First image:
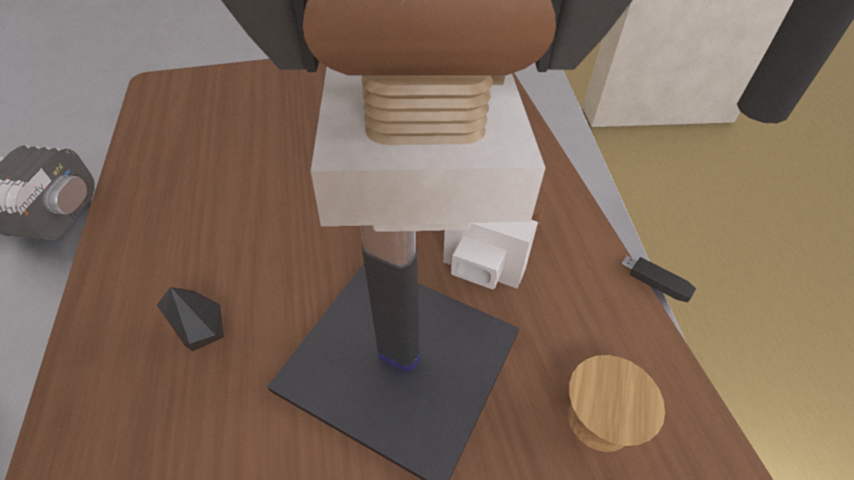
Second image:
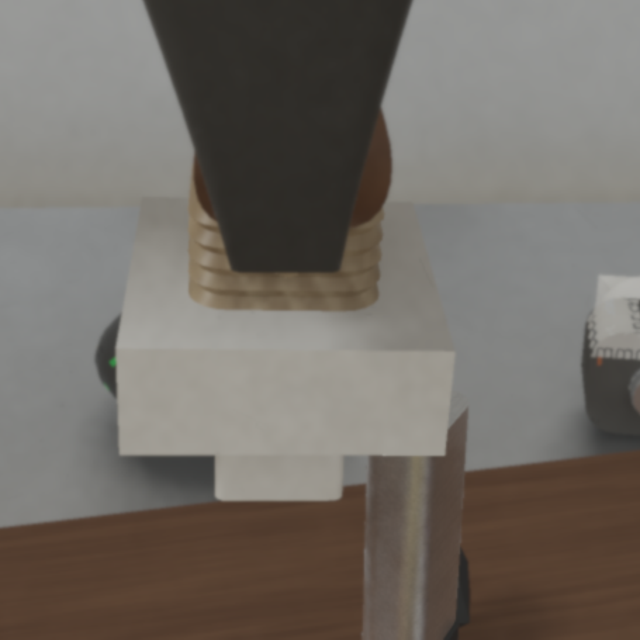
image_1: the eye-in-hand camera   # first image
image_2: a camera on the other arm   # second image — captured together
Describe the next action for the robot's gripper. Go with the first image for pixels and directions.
Turn the grasped part 32° clockwise, as seen from its upper end. Shift the grasped part 11 mm left and 24 mm to the far side. Then push it straight on.
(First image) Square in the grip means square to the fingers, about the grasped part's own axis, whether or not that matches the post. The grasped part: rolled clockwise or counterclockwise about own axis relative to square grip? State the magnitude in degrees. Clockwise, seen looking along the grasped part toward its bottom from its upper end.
4° counterclockwise
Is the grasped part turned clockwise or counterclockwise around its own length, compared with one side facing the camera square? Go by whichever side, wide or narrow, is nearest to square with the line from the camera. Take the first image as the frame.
counterclockwise
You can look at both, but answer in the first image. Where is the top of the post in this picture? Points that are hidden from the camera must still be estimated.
(381, 157)
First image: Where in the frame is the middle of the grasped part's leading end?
(420, 207)
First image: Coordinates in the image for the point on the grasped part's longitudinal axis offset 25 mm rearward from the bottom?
(423, 135)
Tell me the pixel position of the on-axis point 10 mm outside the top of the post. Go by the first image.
(379, 132)
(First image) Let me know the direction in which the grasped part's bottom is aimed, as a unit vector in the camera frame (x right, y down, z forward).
[-0.03, 0.67, 0.74]
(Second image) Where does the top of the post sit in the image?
(419, 414)
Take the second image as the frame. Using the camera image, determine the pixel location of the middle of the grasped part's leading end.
(276, 450)
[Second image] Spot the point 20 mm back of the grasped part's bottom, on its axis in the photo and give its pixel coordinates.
(280, 338)
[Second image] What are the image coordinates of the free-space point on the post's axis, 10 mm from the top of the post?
(421, 361)
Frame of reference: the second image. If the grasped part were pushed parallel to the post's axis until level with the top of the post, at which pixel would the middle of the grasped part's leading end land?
(277, 454)
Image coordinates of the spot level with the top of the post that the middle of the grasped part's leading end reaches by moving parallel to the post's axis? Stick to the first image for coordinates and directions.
(420, 209)
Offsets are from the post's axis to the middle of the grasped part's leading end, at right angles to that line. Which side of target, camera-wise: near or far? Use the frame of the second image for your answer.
Near.
